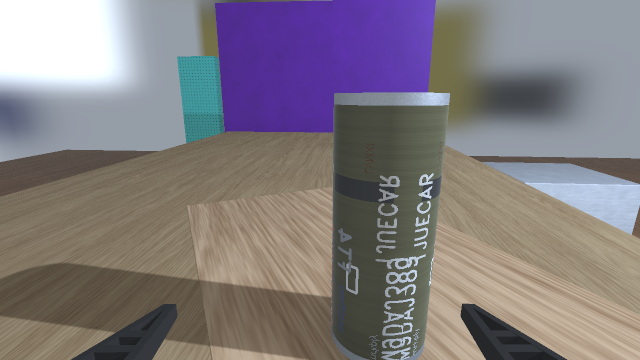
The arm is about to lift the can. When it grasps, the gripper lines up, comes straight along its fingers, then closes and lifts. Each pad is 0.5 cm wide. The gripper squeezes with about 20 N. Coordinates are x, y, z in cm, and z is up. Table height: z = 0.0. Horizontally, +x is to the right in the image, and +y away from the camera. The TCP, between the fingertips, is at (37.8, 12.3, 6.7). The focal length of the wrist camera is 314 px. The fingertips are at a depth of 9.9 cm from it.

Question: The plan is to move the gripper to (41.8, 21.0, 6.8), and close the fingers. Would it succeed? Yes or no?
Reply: Yes

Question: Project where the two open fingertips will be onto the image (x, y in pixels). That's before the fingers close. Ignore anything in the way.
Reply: (310, 210) and (465, 210)
